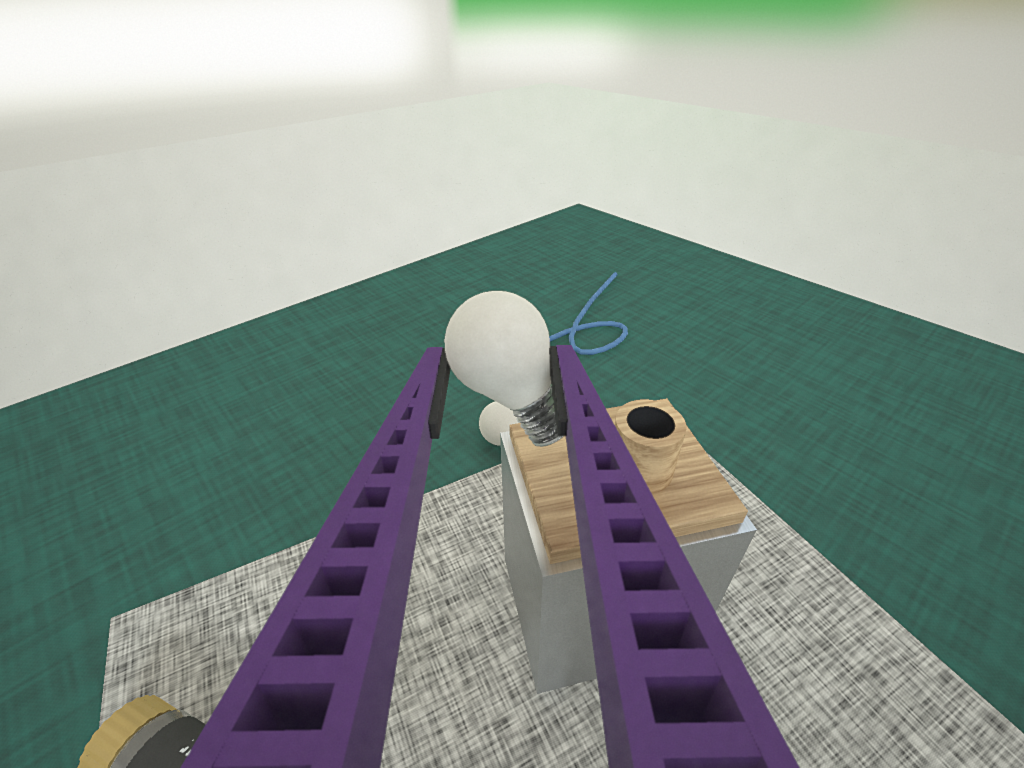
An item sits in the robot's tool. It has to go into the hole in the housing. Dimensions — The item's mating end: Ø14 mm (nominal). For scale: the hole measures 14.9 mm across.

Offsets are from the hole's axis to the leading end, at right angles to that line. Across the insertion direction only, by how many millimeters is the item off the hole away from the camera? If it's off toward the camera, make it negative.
-18.3 mm

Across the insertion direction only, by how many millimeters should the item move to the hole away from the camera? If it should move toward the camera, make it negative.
+18.3 mm

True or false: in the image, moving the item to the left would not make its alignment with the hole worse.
False

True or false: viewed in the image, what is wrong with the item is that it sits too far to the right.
False

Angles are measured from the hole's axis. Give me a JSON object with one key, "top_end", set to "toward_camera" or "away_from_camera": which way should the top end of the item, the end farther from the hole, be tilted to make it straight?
{"top_end": "toward_camera"}

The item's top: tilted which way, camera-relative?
Away from the camera.

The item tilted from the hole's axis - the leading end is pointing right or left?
right

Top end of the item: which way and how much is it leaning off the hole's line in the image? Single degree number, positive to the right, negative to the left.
-33°

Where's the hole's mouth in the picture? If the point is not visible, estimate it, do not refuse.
(650, 421)

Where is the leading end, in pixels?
(553, 431)

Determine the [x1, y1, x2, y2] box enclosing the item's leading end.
[532, 417, 573, 447]

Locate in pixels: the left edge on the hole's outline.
(626, 418)

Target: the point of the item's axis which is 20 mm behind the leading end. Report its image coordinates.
(517, 376)

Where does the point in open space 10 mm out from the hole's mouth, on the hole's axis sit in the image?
(656, 397)

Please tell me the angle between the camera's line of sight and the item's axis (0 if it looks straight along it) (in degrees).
64

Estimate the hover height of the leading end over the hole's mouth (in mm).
7.1

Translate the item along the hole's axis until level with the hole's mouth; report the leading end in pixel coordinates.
(552, 449)

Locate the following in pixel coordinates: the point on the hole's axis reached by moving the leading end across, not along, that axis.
(654, 404)
